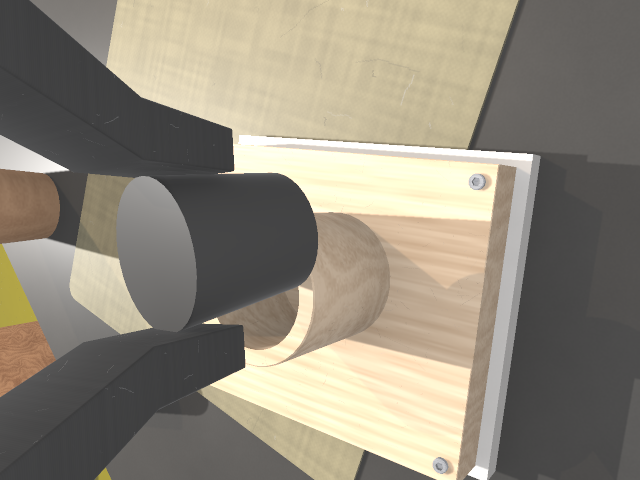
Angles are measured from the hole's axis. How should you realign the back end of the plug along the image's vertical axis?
Tilt it up

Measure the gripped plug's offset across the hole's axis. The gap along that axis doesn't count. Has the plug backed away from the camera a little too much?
No

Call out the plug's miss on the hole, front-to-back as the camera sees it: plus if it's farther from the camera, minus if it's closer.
-17 mm

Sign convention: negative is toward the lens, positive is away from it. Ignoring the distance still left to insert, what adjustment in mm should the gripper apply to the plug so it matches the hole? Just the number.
17

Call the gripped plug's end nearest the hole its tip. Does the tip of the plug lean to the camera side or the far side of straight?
It leans to the camera side, by 12°.

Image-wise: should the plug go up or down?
Down

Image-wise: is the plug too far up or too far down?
Too far up
